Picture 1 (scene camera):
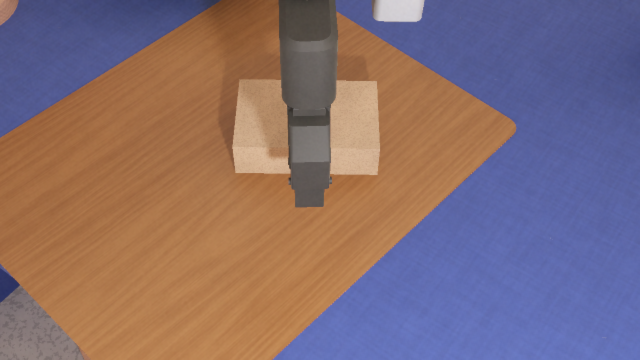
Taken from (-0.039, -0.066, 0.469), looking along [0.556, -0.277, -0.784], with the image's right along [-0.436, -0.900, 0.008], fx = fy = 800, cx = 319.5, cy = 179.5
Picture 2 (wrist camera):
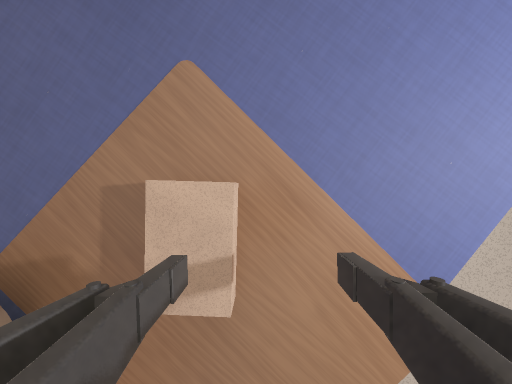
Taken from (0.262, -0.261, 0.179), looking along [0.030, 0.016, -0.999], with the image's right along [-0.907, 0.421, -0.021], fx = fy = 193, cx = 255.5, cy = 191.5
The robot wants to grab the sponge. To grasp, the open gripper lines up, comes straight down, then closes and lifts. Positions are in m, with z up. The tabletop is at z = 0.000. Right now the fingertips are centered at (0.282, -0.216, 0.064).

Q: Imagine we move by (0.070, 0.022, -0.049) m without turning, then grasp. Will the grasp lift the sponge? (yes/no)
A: yes

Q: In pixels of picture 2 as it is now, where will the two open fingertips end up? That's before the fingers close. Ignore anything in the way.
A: (148, 301) and (250, 299)

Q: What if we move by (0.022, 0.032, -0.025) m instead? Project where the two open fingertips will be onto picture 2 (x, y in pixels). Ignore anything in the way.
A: (192, 305) and (314, 304)

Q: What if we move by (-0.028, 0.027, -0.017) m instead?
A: (250, 278) and (381, 276)

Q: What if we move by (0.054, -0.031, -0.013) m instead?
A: (105, 252) and (236, 250)

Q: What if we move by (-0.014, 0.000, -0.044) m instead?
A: (222, 240) and (330, 238)

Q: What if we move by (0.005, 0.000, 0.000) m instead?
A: (180, 272) and (329, 270)
